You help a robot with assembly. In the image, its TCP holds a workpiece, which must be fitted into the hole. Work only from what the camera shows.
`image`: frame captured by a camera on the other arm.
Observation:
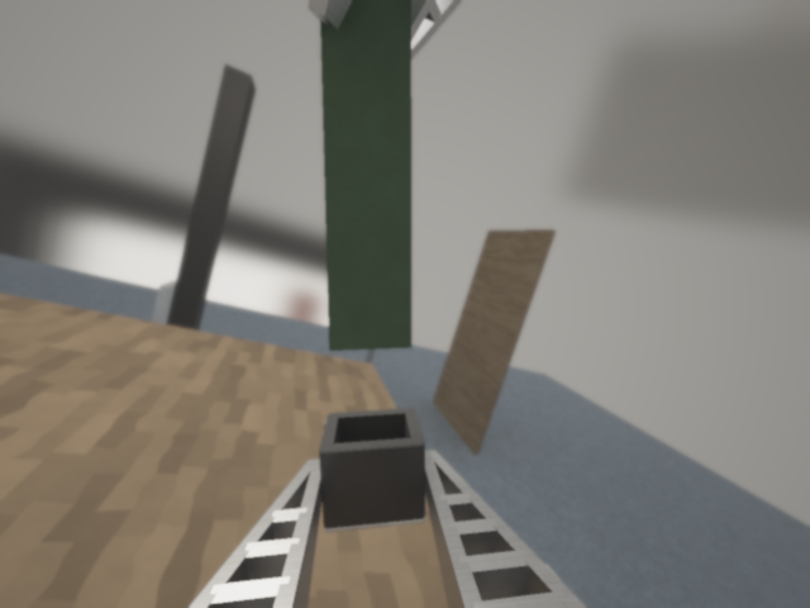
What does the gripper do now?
Tilt the workpiece's rear end 3° closer to the camera, pivoting on its tip. Twist it 2° clockwise, as seen from its rear end. Shift the workpiece 0.005 m farther from the camera. Then slide it straight in.
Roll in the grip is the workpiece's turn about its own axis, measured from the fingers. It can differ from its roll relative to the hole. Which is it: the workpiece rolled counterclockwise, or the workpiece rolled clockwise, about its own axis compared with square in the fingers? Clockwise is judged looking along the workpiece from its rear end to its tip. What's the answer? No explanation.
counterclockwise
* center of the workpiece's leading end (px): (370, 343)
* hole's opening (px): (372, 427)
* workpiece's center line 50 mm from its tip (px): (367, 172)
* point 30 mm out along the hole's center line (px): (369, 339)
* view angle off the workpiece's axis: 78°
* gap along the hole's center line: 0.030 m
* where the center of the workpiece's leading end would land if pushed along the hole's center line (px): (372, 435)
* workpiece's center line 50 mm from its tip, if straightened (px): (364, 169)
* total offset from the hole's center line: 0.005 m
